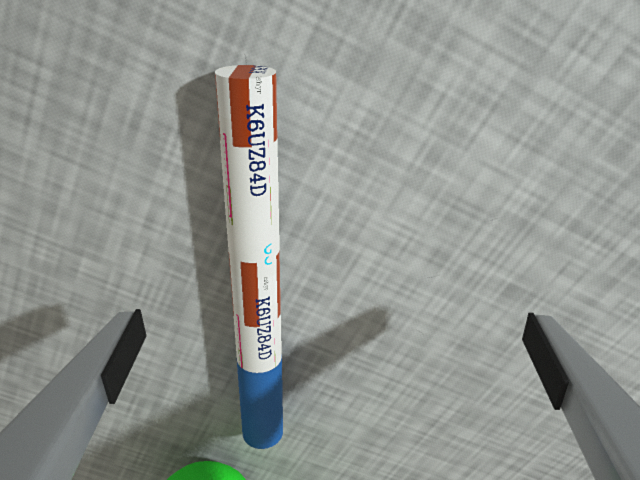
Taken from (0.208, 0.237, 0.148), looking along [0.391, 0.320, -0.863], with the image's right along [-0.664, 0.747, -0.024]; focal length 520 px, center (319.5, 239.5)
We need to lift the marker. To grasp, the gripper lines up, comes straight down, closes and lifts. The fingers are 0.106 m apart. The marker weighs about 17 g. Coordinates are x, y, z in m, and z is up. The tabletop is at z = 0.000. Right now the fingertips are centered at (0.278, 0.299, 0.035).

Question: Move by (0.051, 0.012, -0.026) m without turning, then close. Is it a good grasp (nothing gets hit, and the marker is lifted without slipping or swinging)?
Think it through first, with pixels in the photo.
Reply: Open fingertips: (120, 373) and (407, 376)
Their height above the table: 0.008 m
Way in: clear.
The fingers overlap it by 0.008 m from their tips.
Width at the pads: 0.015 m
Once gripped, the pads press on it about 5° from head-on.
Weight: about 17 g
Center of mass: (256, 289), 0.039 m horizontally from the middle of where it's gripped
The pads can hold that.
Answer: Yes.

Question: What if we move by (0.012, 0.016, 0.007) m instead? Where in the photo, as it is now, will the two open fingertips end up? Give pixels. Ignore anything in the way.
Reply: (160, 390) and (533, 395)

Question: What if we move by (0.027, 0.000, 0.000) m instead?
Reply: (96, 373) and (450, 377)
